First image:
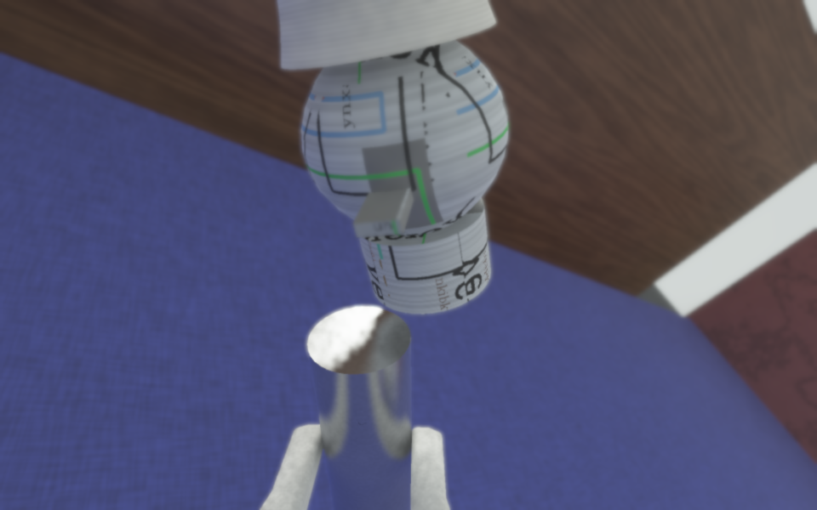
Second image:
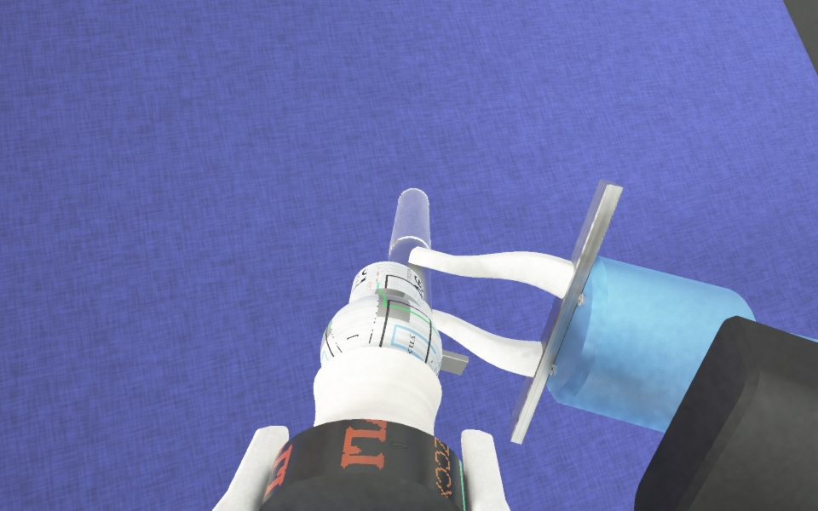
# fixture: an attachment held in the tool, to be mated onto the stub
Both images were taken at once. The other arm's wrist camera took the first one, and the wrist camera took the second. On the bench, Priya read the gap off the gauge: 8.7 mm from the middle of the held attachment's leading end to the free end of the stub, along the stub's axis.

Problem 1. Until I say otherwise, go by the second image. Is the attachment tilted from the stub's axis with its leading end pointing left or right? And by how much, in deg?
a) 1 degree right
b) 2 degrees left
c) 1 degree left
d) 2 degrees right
b

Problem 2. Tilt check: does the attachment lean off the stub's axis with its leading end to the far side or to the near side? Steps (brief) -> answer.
If it were straight, the attachment would be seen about 27° from end-on
It's seen about 37° from end-on
Its back end leans 37 - 27 = 10° to the far side, so its leading end points to the near side
Answer: Near side

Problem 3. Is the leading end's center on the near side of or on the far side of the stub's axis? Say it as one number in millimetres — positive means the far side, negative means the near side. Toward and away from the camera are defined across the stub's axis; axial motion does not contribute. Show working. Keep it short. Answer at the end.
The second image: leading end at (387, 290), stub at (405, 317)
The first image: leading end at (431, 276), stub at (359, 337)
Let g be the gap along the axis, d the offset away from the second image's camera, and s the offset to the right in the second image
s ≈ -7.4 mm
In the second image it looks -8.9 mm out along the axis: 0.51 g + 0.86 d + 0.04 s = -8.9
In the first image it looks 10.7 mm out along the axis: 0.77 g + 0.05 d - 0.63 s = 10.7
Solving: g = 8.8 mm, d = -15.2 mm
Answer: -15.2

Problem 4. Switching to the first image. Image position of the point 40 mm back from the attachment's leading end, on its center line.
(392, 72)

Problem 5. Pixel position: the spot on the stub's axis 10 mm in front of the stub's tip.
(356, 295)

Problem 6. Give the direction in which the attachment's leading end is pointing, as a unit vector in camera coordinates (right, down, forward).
[0.18, 0.84, 0.51]

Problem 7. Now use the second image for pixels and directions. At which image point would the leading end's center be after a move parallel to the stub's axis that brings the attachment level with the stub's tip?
(389, 279)

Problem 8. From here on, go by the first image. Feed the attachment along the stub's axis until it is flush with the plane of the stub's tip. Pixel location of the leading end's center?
(430, 310)
